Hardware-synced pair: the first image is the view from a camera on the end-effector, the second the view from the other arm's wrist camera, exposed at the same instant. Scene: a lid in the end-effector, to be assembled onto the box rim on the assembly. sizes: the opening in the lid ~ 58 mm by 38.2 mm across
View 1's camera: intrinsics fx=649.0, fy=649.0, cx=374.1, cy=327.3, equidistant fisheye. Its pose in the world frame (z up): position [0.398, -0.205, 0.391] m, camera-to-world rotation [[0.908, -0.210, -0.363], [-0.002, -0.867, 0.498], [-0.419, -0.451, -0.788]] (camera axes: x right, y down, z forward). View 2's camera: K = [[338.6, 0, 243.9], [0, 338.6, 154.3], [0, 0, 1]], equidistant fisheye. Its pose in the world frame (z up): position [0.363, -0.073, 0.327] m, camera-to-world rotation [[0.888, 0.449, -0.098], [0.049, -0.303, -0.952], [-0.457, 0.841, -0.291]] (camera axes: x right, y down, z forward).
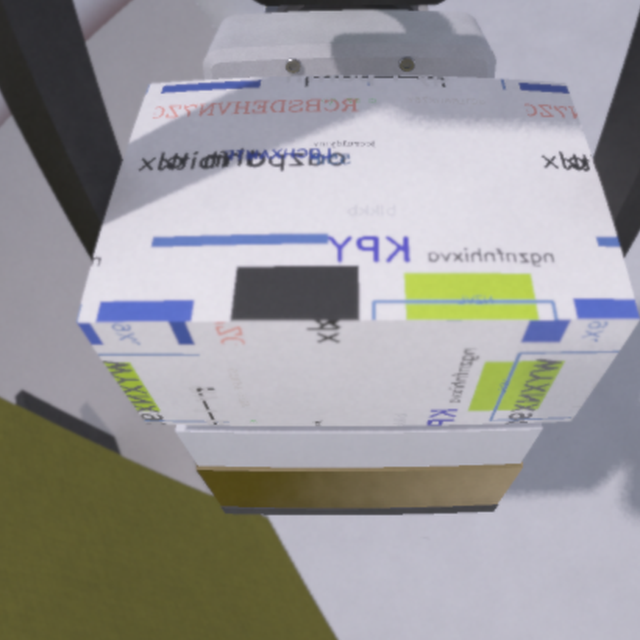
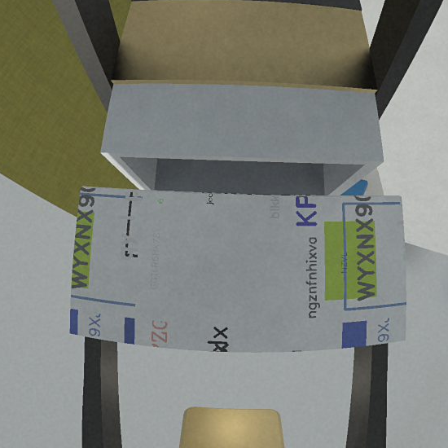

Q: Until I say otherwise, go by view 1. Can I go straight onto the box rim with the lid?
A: Yes. It's lined up and straight, so guide it straight on.
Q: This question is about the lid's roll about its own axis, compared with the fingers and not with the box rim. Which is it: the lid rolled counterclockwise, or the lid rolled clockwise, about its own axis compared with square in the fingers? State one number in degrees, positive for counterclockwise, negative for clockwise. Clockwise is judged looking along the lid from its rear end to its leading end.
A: 0
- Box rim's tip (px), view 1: (358, 328)
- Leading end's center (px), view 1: (358, 303)
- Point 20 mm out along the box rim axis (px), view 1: (357, 252)
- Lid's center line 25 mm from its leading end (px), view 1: (357, 190)
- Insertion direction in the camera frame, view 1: [-0.02, 0.52, 0.85]
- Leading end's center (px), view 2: (240, 212)
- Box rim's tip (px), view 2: (241, 182)
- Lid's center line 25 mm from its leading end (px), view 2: (237, 320)
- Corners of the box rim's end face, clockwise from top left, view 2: (100, 152), (384, 161), (333, 199), (144, 194)
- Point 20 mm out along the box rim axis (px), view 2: (238, 266)
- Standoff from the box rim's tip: 7.4 mm
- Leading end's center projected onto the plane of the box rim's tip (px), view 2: (241, 182)
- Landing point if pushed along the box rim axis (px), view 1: (358, 328)
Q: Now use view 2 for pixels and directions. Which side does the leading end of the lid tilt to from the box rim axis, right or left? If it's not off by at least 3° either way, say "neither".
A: neither
